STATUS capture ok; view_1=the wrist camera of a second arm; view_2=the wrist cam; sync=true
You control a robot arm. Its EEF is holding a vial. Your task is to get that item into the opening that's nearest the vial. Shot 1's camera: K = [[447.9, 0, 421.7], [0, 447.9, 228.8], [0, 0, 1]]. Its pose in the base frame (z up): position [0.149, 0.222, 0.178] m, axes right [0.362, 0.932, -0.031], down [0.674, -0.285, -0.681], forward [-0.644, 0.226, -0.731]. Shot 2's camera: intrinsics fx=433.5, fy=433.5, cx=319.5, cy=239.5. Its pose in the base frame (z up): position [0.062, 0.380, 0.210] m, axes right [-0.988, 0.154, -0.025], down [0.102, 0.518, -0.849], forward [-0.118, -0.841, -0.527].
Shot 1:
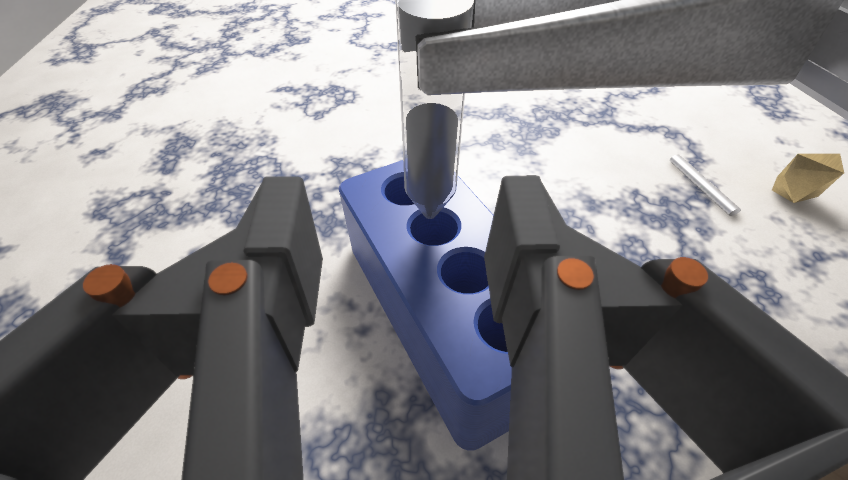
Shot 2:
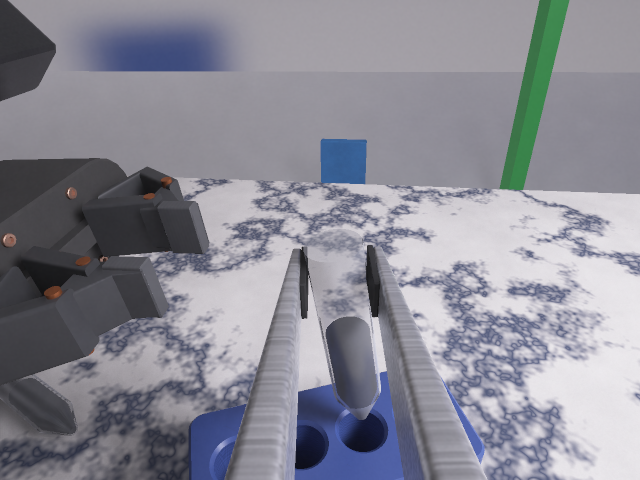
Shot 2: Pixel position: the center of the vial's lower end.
[361, 415]

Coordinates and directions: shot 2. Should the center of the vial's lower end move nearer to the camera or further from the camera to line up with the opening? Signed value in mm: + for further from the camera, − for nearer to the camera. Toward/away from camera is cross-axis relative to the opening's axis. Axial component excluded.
-2

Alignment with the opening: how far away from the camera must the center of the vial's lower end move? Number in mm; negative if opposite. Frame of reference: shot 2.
-2

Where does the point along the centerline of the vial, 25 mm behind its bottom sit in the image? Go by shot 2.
[354, 375]

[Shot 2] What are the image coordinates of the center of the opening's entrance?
[361, 428]

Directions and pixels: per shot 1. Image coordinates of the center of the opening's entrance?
[433, 225]

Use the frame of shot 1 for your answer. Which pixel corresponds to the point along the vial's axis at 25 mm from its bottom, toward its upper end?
[430, 171]

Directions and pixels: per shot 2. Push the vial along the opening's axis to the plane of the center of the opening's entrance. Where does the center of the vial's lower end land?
[361, 425]

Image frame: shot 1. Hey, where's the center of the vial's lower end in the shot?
[429, 214]

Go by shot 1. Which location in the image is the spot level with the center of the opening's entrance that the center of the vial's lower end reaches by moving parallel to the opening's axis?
[430, 225]

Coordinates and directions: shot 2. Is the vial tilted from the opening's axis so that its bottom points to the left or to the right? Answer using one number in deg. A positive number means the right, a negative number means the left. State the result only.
7

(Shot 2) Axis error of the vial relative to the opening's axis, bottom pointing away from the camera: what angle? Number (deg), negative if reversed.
1

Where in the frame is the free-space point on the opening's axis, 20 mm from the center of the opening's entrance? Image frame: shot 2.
[362, 397]

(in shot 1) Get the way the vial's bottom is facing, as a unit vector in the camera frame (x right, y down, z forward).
[0.00, 0.58, 0.81]
